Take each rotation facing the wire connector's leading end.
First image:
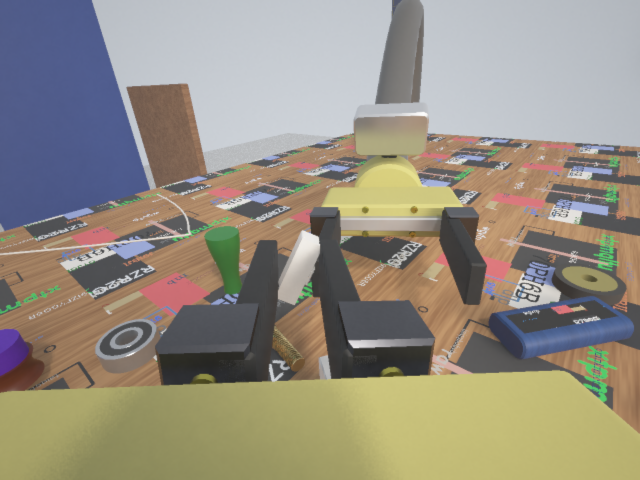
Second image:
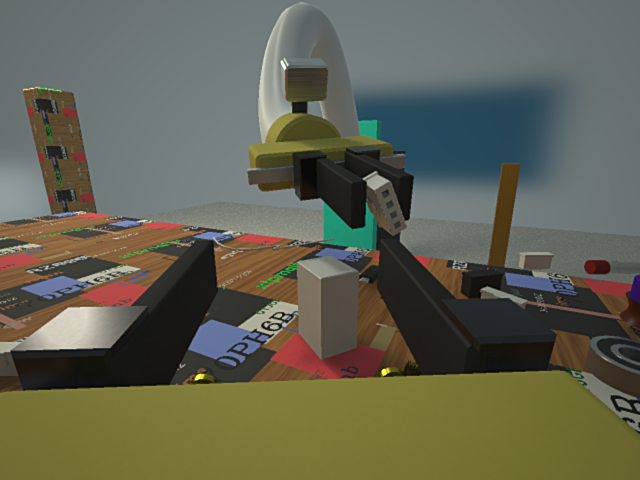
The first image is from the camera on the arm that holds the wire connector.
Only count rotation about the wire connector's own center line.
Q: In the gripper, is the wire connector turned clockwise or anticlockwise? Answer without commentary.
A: anticlockwise
